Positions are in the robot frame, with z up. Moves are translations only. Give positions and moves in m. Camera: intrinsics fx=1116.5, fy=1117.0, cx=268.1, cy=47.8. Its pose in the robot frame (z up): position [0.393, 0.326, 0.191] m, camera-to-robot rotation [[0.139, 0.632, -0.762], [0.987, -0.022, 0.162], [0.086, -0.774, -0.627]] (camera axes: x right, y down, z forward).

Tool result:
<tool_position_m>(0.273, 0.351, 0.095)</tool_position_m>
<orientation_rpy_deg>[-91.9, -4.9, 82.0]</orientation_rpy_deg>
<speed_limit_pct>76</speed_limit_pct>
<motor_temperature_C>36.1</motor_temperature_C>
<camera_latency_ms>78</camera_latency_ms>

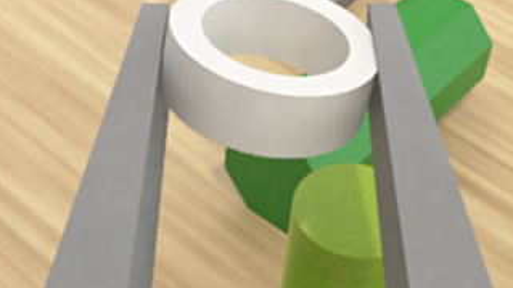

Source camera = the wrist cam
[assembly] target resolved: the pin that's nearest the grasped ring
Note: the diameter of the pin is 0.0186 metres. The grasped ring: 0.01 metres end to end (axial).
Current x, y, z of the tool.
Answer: (0.273, 0.351, 0.095)
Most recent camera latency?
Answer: 78 ms
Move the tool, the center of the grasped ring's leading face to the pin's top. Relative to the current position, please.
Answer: (0.001, 0.016, -0.022)
